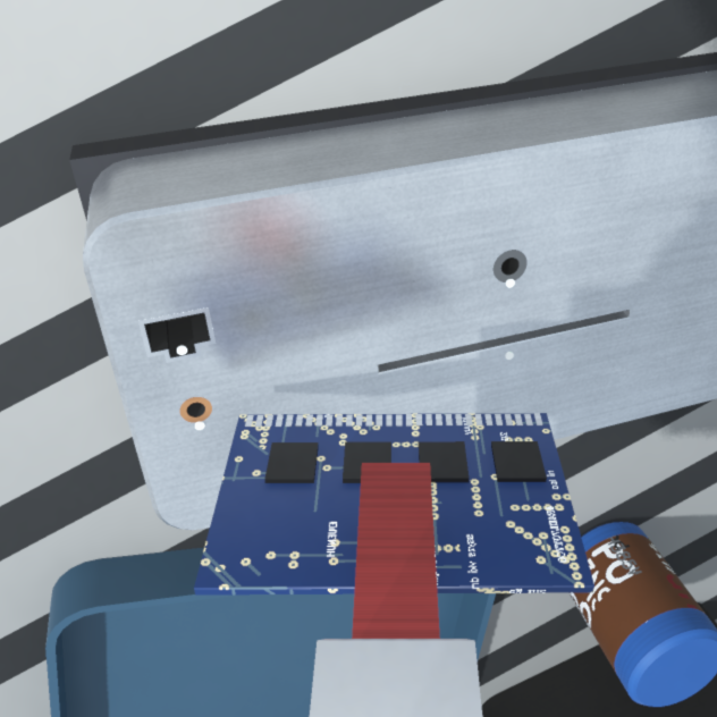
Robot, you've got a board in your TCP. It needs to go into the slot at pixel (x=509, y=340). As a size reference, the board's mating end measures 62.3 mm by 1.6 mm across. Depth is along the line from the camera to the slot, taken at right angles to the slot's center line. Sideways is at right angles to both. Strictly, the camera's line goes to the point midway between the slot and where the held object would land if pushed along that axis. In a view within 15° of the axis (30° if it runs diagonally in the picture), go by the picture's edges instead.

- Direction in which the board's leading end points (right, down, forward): [-0.01, -0.48, 0.88]
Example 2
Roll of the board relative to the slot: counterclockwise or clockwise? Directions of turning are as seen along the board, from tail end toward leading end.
Clockwise
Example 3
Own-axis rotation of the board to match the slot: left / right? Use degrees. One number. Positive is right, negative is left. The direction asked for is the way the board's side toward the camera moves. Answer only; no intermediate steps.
-4
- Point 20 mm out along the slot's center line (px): (547, 389)
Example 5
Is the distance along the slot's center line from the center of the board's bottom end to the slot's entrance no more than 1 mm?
No
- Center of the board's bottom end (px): (393, 416)
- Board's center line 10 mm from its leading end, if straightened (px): (407, 447)
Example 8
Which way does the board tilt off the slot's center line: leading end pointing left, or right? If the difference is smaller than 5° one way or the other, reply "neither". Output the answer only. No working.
Right
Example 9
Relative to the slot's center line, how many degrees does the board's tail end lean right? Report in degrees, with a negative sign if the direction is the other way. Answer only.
-14
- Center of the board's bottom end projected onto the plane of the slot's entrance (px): (370, 367)
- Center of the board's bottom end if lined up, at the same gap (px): (543, 384)
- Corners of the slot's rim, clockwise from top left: (381, 364), (628, 310), (627, 318), (381, 372)
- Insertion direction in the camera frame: [-0.28, -0.46, 0.84]
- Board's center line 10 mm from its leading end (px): (393, 449)
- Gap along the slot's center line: 18 mm
